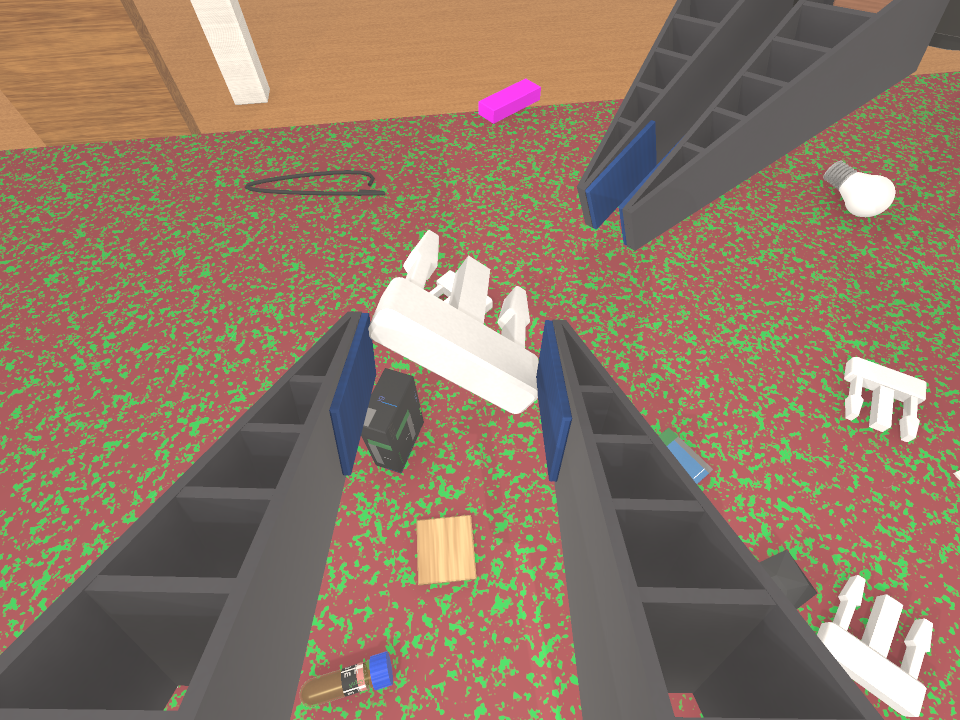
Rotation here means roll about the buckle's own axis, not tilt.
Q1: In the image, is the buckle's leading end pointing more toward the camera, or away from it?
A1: Away

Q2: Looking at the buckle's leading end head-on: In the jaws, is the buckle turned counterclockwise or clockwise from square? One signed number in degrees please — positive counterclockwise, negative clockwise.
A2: 30.8
